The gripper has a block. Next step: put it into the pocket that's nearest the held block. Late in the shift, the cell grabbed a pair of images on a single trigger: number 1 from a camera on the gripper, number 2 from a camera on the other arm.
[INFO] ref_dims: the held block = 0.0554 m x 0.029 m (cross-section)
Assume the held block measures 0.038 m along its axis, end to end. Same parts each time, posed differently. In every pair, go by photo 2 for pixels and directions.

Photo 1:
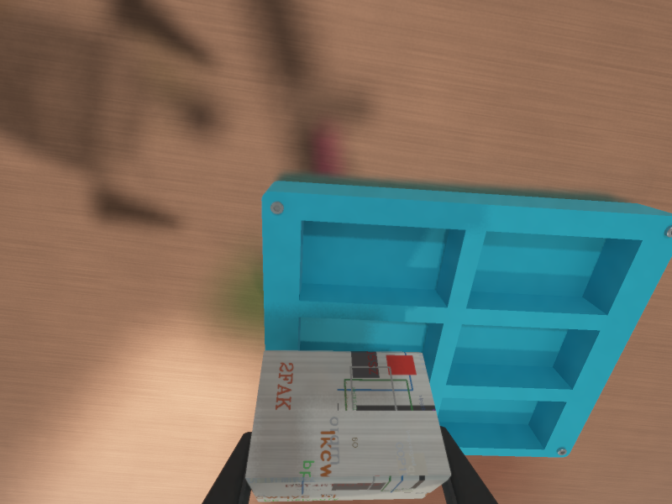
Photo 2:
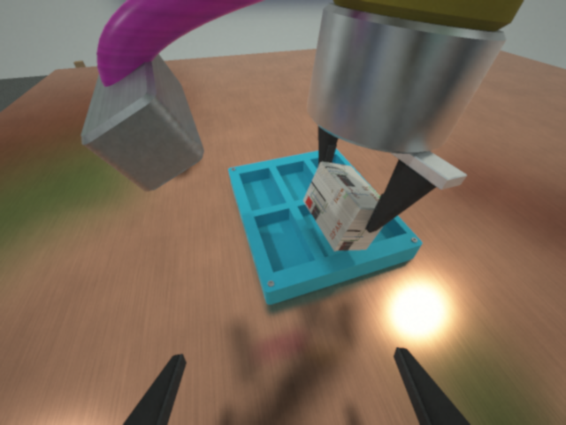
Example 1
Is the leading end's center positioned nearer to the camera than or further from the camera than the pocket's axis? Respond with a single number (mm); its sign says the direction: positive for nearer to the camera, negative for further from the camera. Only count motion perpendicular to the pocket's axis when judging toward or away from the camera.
12.5
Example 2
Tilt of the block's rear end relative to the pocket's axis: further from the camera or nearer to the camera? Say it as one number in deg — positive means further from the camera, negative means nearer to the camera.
13.3
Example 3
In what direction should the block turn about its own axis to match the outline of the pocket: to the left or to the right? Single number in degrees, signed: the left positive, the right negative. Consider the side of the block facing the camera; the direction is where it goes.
0.2
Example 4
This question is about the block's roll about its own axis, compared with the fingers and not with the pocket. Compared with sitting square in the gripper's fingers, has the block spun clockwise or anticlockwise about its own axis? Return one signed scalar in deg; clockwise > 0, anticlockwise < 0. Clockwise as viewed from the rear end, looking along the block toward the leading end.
5.9
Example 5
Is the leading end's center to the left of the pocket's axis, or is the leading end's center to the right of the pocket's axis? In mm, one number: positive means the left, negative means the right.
-3.4
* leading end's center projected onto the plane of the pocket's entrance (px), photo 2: (329, 236)
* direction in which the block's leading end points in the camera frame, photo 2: [-0.32, 0.76, 0.56]

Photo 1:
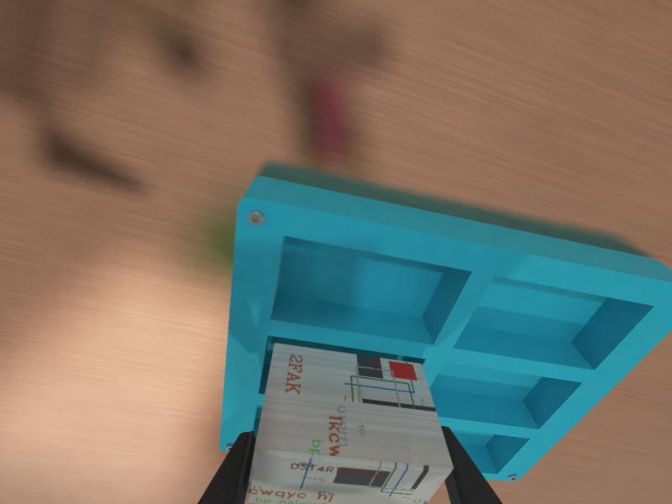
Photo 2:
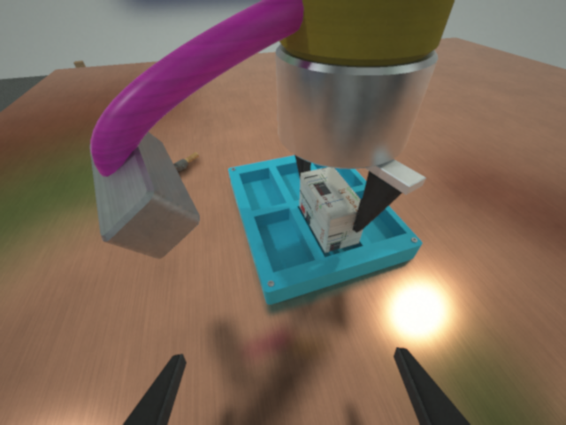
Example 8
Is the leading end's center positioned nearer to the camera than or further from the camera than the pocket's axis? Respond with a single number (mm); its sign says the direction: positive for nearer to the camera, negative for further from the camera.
-0.4
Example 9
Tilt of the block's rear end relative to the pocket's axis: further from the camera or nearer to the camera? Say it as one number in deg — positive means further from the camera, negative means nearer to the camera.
0.3
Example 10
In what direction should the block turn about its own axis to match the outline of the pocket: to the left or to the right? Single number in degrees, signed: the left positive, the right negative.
0.0
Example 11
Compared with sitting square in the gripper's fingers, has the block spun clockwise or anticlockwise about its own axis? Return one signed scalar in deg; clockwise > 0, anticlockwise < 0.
14.6
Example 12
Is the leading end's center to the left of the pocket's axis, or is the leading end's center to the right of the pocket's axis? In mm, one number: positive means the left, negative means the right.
0.8
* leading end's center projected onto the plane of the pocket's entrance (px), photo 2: (326, 224)
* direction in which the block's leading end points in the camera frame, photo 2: [0.02, 0.71, 0.70]

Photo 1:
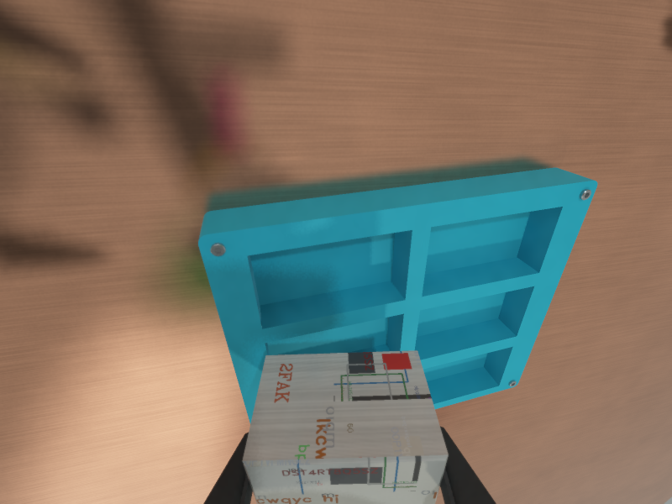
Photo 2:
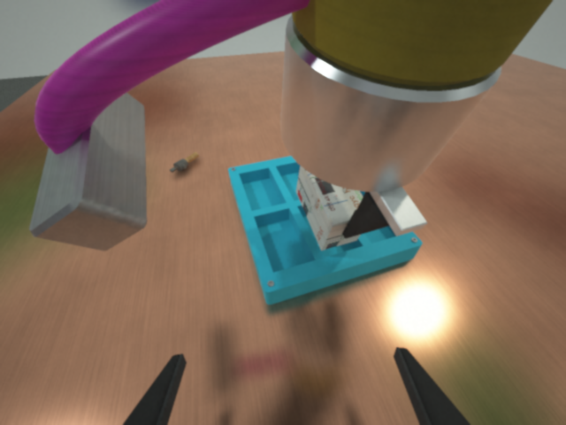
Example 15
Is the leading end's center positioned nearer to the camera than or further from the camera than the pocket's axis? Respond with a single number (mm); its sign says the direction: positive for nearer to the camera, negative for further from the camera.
5.3
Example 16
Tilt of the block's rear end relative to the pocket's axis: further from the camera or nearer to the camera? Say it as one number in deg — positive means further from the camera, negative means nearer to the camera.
-12.2
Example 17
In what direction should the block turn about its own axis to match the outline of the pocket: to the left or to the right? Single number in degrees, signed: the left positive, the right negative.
0.0
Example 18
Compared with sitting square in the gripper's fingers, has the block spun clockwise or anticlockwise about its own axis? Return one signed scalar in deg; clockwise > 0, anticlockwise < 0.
0.0
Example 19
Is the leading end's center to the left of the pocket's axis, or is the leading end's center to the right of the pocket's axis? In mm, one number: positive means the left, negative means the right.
3.7
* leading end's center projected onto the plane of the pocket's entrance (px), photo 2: (322, 228)
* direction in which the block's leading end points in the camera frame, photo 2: [-0.06, 0.52, 0.85]

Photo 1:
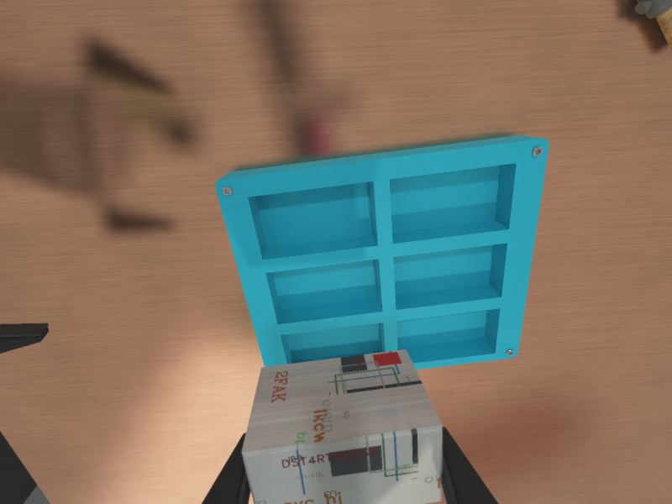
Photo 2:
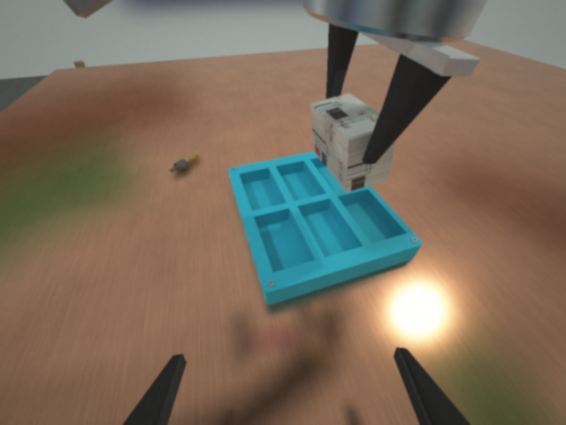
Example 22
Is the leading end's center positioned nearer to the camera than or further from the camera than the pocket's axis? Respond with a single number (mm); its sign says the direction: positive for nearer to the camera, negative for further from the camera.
-7.3
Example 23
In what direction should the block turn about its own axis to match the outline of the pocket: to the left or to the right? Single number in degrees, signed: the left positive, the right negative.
-1.7
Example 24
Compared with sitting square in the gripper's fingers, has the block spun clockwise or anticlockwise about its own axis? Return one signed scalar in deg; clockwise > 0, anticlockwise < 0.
-3.4
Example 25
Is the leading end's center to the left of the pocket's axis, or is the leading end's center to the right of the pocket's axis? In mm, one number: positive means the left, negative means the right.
-6.5
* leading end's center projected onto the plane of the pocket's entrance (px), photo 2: (336, 219)
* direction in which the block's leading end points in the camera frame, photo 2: [0.14, 0.71, 0.69]

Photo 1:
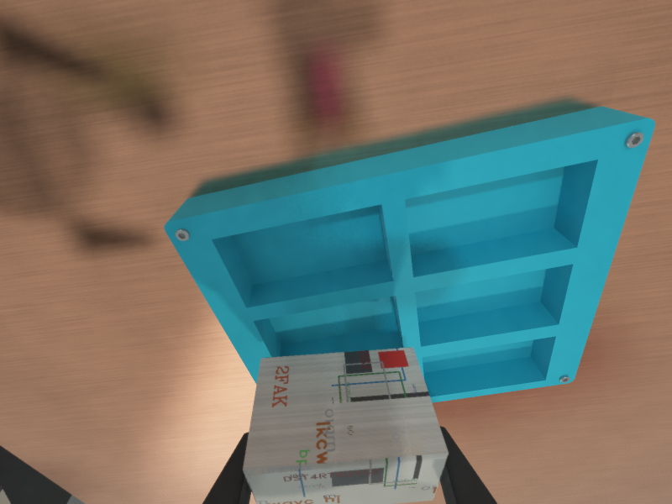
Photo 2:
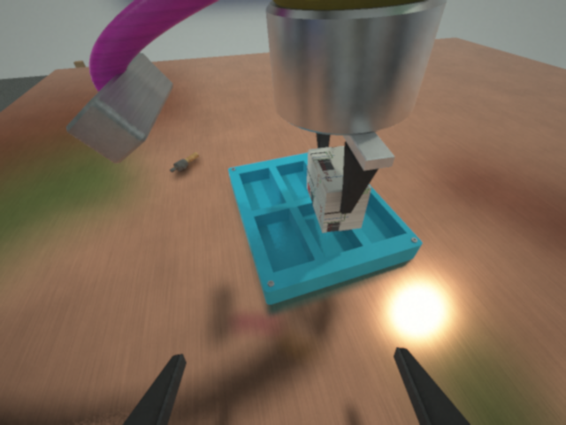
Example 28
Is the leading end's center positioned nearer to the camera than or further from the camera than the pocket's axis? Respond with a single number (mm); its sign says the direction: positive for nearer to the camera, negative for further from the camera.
-2.7
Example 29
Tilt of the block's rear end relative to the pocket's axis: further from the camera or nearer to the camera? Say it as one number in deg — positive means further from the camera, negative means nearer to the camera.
1.8
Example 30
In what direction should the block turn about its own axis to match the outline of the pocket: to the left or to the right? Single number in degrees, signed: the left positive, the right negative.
-10.5
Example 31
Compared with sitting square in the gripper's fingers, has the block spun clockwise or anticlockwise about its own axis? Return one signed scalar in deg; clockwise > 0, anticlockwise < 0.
0.0
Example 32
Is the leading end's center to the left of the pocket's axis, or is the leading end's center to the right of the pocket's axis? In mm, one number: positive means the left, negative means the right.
-0.4
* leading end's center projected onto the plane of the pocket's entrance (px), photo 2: (328, 222)
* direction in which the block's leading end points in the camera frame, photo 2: [0.03, 0.73, 0.68]
